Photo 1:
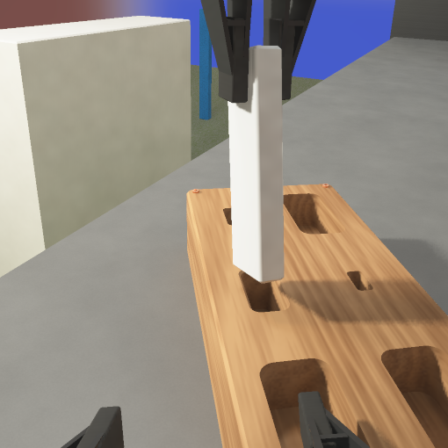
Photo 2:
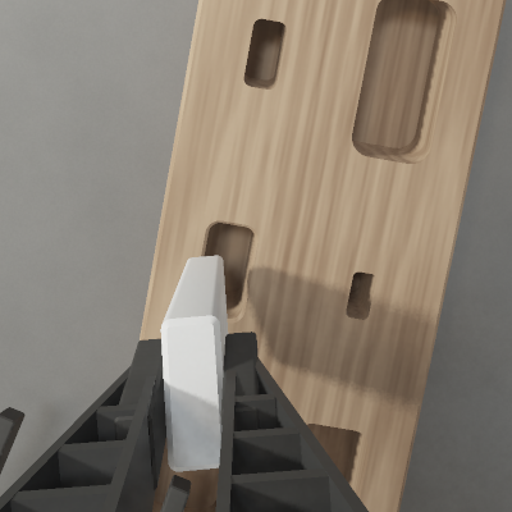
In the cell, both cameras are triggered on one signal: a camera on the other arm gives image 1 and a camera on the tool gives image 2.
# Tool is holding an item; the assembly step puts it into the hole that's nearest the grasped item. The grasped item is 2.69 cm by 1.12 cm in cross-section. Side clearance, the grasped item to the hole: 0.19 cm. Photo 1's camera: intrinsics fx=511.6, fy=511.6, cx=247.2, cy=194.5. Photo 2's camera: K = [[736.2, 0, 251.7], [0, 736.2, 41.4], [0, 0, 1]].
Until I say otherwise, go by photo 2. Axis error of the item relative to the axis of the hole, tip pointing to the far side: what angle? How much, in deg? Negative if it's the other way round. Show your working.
Tip at (207, 301)
50 mm back along its center line: (201, 342)
If it were straight, that would be at (195, 393)
The difference has a component of 48.0 px to the near side
At about 4.07 px/mm, that's 48.0 / 4.07 = 11.8 mm
Its back end leans asin(11.8 / 50) = 14° that way, so its tip points to the far side
Final answer: 14
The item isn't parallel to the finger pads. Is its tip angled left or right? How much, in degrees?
left, 2 degrees
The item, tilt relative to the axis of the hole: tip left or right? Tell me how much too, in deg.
0 degrees
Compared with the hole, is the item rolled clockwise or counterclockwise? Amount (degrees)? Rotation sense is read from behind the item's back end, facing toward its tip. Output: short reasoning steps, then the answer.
Across its tip, its midline runs from (193, 302) to (222, 300)
Matched to the hole, that would run from (193, 299) to (221, 304)
So it's rolled about 14° counterclockwise
Final answer: counterclockwise, 14 degrees
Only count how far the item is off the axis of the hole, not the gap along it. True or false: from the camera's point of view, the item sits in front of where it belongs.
False
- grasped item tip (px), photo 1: (257, 272)
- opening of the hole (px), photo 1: (263, 288)
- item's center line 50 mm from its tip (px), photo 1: (254, 150)
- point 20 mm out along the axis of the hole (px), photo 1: (265, 247)
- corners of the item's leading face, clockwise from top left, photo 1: (235, 266), (253, 262), (281, 279), (261, 283)
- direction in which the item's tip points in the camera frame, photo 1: [0.02, 0.98, 0.18]
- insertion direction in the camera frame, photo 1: [-0.04, 0.92, 0.40]
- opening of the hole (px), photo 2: (225, 272)
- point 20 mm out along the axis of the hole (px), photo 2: (223, 299)
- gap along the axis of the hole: 11.5 mm
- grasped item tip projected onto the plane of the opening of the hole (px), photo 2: (209, 285)
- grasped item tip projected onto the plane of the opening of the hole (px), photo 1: (256, 296)
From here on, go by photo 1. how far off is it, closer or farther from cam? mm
closer, 6.2 mm
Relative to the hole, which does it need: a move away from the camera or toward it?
away
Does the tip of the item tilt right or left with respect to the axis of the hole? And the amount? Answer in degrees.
right, 4 degrees
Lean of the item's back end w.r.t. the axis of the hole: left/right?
left
